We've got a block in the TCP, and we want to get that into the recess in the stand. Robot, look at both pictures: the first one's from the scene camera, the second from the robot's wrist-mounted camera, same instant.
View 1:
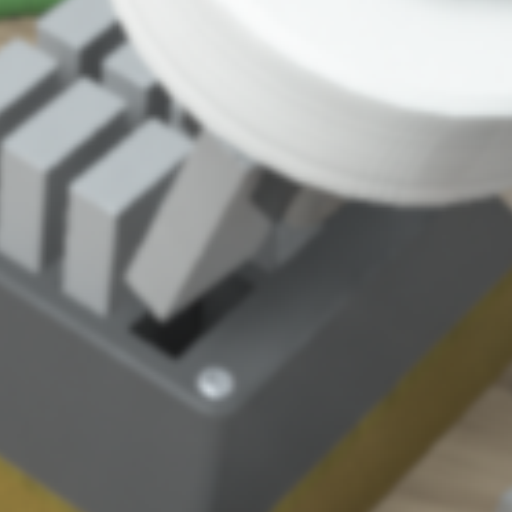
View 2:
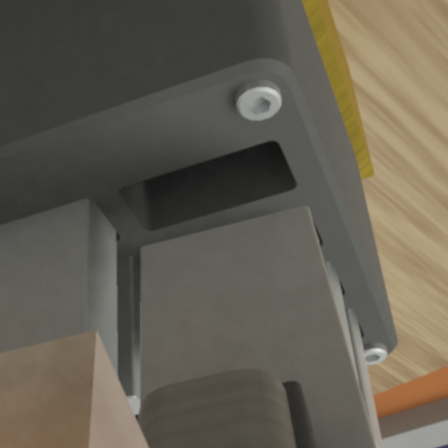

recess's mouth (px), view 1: (192, 307)
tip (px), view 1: (190, 265)
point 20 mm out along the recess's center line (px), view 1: (202, 232)
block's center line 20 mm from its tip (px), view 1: (220, 211)
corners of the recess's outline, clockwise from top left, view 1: (124, 330), (208, 255), (258, 286), (176, 362)
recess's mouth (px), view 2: (207, 188)
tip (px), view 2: (231, 255)
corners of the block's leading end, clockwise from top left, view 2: (139, 246), (308, 203), (321, 263), (160, 302)
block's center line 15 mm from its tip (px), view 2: (240, 322)
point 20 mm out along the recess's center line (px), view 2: (217, 297)
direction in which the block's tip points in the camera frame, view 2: [0.00, -0.60, 0.80]
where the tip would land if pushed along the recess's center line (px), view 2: (223, 183)
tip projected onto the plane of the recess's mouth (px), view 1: (184, 315)

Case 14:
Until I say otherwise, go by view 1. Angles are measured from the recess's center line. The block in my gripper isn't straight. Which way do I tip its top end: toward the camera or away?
Away from the camera.

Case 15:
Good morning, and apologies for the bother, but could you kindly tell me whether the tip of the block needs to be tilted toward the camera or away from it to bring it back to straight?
Toward

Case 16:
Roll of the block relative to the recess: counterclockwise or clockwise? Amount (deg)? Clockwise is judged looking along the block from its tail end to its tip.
7° clockwise

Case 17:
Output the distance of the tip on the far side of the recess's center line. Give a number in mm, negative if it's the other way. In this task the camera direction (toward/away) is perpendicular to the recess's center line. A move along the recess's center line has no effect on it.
-2.2

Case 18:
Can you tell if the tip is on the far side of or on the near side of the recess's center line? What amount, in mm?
2.2 mm to the near side

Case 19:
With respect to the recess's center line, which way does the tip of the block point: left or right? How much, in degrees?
11° left

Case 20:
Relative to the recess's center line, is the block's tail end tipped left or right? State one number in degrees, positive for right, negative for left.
11

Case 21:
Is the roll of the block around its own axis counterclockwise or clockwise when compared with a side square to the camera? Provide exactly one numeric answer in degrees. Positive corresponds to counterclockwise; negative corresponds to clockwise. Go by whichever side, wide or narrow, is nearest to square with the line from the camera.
-21
